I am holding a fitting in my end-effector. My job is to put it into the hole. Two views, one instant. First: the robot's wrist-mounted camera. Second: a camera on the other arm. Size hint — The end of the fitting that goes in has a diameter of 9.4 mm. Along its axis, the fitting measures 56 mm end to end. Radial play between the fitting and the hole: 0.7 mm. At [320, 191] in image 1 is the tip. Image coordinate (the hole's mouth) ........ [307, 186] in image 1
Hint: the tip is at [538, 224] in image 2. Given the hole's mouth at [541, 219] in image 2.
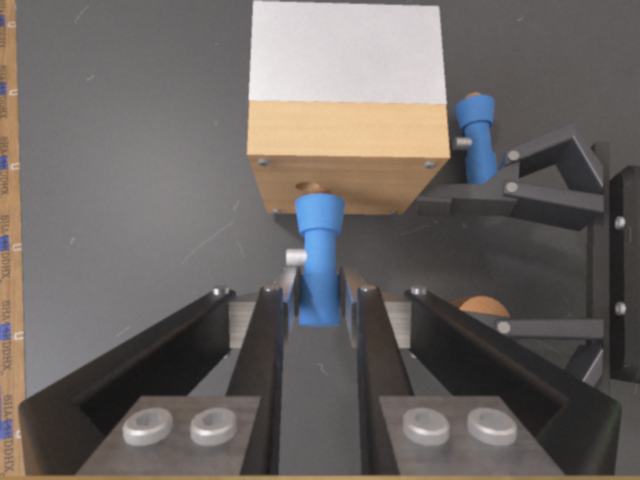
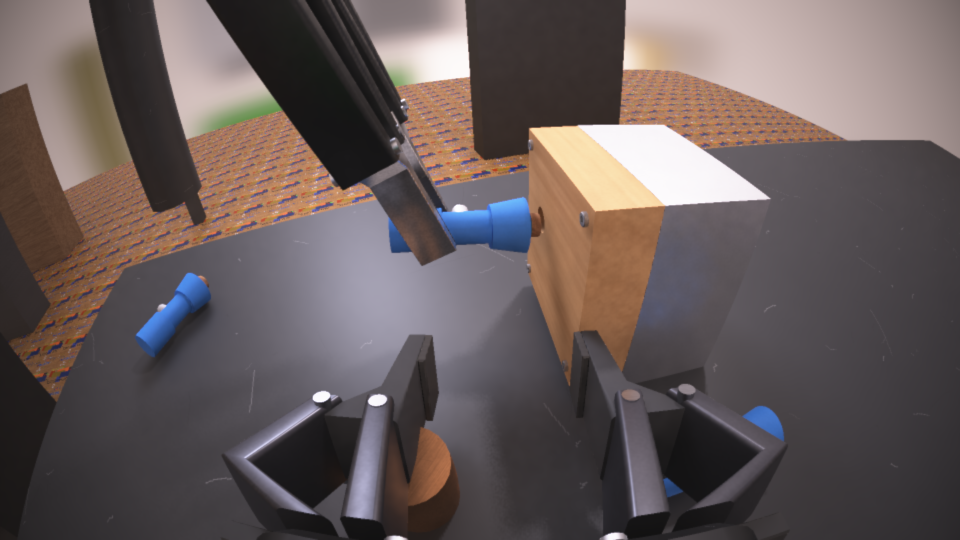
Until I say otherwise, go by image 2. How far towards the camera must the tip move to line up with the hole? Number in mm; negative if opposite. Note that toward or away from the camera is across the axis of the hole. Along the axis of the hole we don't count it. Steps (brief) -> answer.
Image 2: tip at [538, 224], hole at [541, 219]
Image 1: tip at [320, 191], hole at [307, 186]
Let g be the gap along the axis, d the offset away from image 2's camera, and s the offset downward in image 2
s ≈ 1.9 mm
In image 2 it looks 1.3 mm out along the axis: 0.97 g + 0.24 d = 1.3
In image 1 it looks 5.6 mm across the axis (right is positive): -0.85 d + 0.52 s = 5.6
Solving: g = 2.7 mm, d = -5.4 mm
Answer: -5.4
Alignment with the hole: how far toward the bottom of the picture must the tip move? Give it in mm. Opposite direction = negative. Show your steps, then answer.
Tip at [538, 224], hole at [541, 219]
Gap along the axis ≈ 2.7 mm
Pushed straight in, it lands at [544, 224]
Its miss has a component of 4.7 px toward the bottom of the picture
Scale that way ≈ 2.52 px/mm
Offset = 4.7 / 2.52 = 1.9 mm
Answer: -1.9
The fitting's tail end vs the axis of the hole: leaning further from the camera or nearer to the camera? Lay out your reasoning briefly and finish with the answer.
If it were straight, the fitting would be seen about 77° from end-on
It's seen about 75° from end-on
Its tail end leans 77 - 75 = 2° nearer to the camera, so its tip points further from the camera
Answer: nearer
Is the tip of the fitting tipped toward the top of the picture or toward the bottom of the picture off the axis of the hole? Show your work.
Tip at [538, 224]
50 mm back along its center line: [408, 231]
If it were straight, that would be at [409, 239]
The difference has a component of 8.3 px toward the top of the picture
At about 2.64 px/mm, that's 8.3 / 2.64 = 3.1 mm
Its tail end leans asin(3.1 / 50) = 4° that way, so its tip points toward the bottom of the picture
Answer: down
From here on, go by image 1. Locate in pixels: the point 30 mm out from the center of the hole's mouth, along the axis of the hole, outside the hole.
[306, 254]
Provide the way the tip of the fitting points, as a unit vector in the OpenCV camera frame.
[0.00, -0.96, 0.29]
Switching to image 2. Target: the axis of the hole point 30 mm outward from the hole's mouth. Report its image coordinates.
[466, 227]
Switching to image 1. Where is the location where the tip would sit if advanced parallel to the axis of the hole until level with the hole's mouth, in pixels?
[320, 185]
